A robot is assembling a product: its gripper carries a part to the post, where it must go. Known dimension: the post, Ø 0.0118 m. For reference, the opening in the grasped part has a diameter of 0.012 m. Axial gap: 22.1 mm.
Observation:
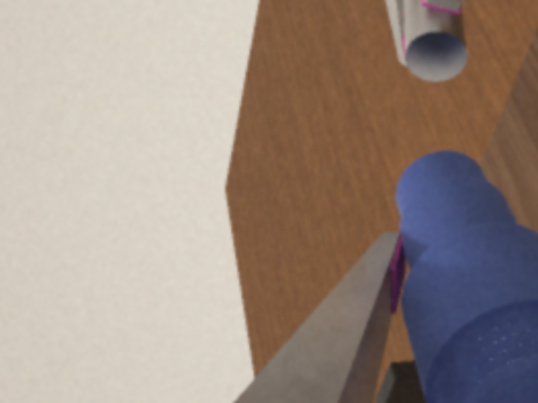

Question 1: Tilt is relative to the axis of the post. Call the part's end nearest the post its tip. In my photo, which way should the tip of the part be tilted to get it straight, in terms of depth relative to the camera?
Toward the camera
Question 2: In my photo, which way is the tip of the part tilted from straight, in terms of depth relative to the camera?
Away from the camera
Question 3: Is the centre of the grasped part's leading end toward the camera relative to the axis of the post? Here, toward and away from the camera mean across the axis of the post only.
No
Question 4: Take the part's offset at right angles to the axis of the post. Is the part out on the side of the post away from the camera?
Yes
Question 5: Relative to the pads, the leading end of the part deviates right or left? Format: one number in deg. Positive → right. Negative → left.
-15.4
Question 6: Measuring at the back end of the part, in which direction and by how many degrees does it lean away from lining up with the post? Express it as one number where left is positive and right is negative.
-10.1°
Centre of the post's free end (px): [436, 57]
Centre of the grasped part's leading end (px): [441, 190]
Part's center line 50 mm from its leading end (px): [519, 379]
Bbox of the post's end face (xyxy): [405, 31, 467, 81]
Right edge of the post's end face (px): [467, 55]
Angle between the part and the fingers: 19.1 degrees
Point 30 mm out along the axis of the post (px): [443, 168]
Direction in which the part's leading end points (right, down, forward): [-0.25, -0.45, 0.86]
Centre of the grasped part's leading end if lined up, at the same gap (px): [441, 135]
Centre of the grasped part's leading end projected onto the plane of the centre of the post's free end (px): [436, 110]
